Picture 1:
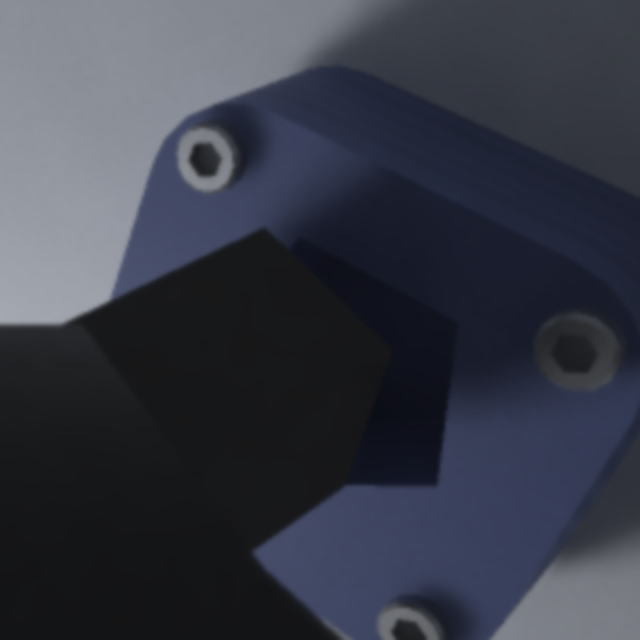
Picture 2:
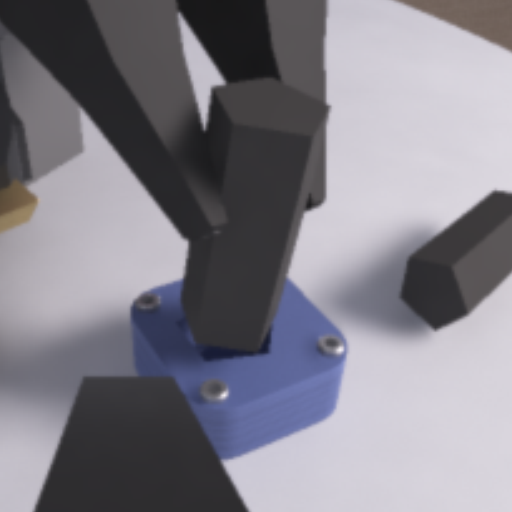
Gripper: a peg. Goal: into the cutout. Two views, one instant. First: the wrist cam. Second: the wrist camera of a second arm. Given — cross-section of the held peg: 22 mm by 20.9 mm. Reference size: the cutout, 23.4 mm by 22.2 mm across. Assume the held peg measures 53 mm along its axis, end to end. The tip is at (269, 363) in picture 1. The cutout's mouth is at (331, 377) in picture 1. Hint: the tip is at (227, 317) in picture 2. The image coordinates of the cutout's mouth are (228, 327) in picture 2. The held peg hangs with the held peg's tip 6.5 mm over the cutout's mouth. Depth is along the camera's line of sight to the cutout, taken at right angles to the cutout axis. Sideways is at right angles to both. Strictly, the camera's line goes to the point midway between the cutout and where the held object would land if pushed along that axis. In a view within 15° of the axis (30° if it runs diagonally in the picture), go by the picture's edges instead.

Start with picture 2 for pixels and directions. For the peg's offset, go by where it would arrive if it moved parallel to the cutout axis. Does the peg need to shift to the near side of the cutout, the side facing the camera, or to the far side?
far
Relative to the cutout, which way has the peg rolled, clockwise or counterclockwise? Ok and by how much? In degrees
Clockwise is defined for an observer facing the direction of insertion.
clockwise, 14°
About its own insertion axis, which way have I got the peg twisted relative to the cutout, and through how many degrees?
Clockwise, through 14 degrees.
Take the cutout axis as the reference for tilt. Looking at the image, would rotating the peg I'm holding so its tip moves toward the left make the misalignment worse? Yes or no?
Yes
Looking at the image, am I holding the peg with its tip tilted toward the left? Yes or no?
Yes
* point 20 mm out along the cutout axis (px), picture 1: (206, 468)
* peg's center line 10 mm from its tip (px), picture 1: (190, 408)
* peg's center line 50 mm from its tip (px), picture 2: (269, 116)
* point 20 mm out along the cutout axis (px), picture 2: (230, 257)
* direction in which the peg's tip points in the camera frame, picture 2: [-0.04, 0.68, 0.74]
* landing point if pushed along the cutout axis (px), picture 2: (227, 339)
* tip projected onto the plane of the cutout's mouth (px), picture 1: (308, 337)
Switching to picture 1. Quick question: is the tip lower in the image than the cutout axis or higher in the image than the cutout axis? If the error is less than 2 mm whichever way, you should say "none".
higher
